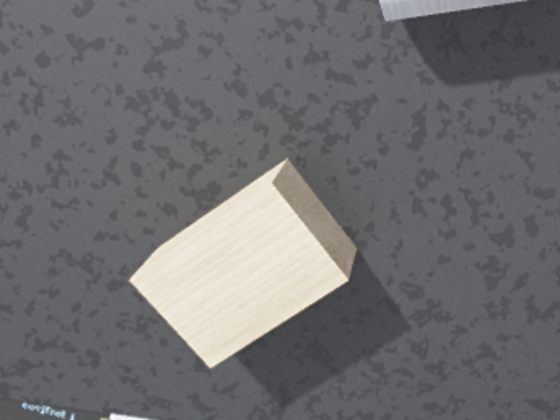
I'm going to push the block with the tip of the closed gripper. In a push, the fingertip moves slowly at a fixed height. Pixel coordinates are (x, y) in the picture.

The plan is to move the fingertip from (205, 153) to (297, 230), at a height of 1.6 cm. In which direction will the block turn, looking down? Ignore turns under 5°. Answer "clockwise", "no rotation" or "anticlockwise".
clockwise
